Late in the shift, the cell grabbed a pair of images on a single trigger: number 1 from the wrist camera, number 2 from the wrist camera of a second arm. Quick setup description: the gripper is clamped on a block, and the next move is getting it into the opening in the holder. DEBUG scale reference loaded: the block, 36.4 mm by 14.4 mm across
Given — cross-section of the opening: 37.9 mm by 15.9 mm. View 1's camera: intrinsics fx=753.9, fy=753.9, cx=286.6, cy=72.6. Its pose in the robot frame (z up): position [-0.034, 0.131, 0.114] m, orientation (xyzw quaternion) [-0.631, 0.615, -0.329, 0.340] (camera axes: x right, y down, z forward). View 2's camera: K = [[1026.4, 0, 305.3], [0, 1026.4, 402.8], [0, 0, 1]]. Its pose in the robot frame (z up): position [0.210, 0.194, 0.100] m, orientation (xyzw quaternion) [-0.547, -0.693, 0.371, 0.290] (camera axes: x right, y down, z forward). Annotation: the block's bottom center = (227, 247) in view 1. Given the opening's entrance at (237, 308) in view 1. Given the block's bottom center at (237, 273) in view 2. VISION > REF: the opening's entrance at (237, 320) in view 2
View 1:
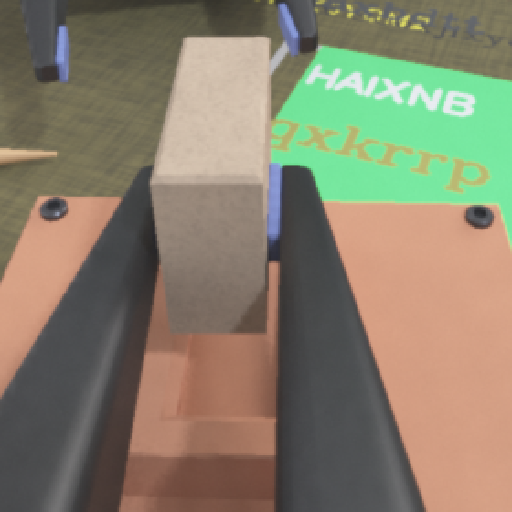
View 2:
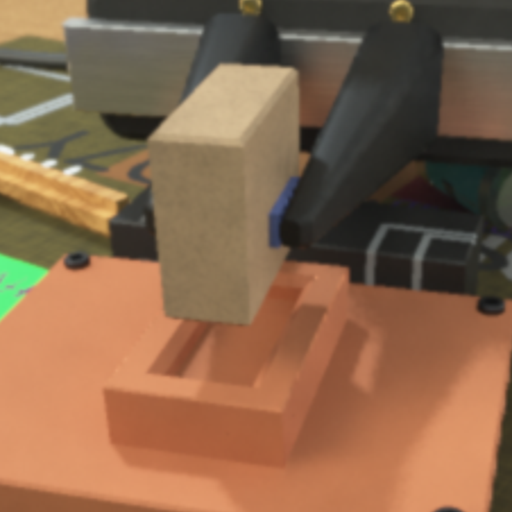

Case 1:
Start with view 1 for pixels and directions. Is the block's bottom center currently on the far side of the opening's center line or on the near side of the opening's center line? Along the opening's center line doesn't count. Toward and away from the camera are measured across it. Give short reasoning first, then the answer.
View 1: bottom at (227, 247), opening at (237, 308)
View 2: bottom at (237, 273), opening at (237, 320)
Let g be the gap along the axis, d the offset away from view 1's camera, and s the offset to the right in view 1
s ≈ -1.0 mm
In view 1 it looks 10.0 mm out along the axis: 0.63 g + 0.77 d = 10.0
In view 2 it looks 8.2 mm out along the axis: 0.87 g - 0.48 d + 0.09 s = 8.2
Solving: g = 11.5 mm, d = 3.6 mm
Answer: far side
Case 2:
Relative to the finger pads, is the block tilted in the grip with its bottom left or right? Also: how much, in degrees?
0 degrees
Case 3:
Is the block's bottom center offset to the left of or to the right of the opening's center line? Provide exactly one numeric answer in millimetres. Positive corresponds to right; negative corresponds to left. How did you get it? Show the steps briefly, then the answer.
Bottom at (227, 247), opening at (237, 308)
Gap along the axis ≈ 11.4 mm
Pushed straight in, it lands at (230, 292)
Its miss has a component of 5.6 px left
Scale that way ≈ 5.72 px/mm
Offset = 5.6 / 5.72 = 1.0 mm
Answer: -1.0
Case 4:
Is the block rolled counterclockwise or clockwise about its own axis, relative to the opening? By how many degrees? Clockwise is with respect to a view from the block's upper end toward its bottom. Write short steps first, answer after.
Across its bottom, its midline runs from (190, 247) to (264, 247)
Matched to the opening, that would run from (190, 246) to (264, 247)
So it's rolled about 1° counterclockwise
Answer: counterclockwise, 1 degree
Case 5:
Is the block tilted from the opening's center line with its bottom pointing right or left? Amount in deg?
0 degrees
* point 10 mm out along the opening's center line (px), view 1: (234, 268)
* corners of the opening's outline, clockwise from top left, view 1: (204, 228), (286, 229), (278, 410), (175, 407)
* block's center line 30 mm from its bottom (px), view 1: (217, 102)
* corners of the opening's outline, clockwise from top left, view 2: (226, 271), (303, 279), (250, 380), (160, 368)
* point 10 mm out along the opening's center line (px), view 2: (235, 271)
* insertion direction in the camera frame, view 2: [0.00, 0.83, 0.56]
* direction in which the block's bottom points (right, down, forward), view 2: [0.01, 0.82, 0.57]
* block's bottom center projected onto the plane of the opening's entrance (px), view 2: (239, 330)
